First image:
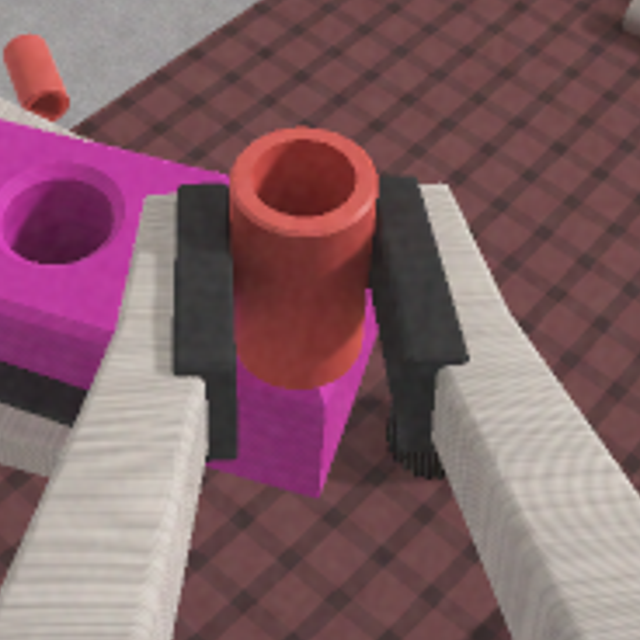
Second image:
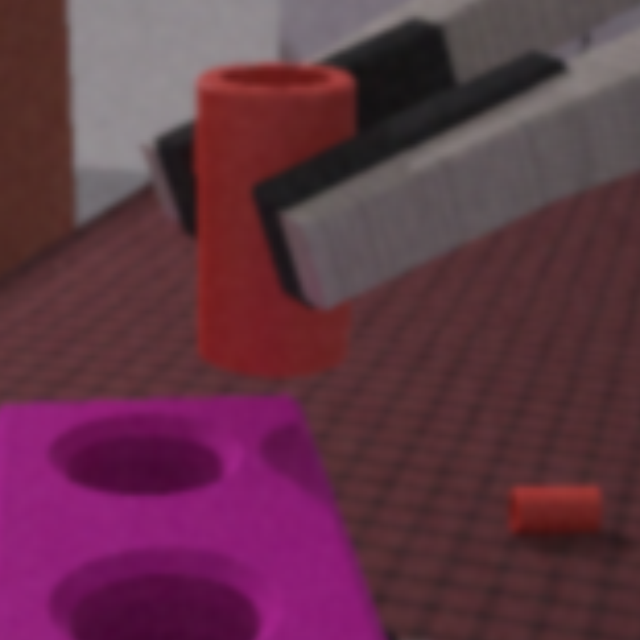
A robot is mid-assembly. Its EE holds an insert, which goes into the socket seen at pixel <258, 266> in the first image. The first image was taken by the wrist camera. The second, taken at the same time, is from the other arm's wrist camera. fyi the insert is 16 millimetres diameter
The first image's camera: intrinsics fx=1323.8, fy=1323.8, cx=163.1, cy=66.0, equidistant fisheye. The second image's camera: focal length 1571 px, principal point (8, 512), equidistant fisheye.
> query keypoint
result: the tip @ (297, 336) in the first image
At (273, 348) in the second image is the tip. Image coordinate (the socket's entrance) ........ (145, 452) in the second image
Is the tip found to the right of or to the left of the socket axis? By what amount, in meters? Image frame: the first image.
right, 0.0053 m

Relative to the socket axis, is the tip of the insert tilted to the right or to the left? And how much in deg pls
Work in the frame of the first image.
0°

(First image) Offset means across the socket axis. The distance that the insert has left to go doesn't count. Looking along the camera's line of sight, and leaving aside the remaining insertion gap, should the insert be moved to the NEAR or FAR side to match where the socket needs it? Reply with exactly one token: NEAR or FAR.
FAR

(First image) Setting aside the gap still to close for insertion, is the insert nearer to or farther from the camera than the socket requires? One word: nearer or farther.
nearer
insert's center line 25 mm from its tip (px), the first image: (302, 202)
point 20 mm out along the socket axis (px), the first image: (258, 165)
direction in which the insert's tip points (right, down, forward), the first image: [0.05, 0.74, 0.68]
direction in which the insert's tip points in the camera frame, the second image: [0.05, 0.89, 0.45]
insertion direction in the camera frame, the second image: [0.05, 0.89, 0.45]
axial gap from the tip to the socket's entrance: 0.0069 m
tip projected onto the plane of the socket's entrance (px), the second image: (272, 408)
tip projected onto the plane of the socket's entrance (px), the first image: (296, 367)
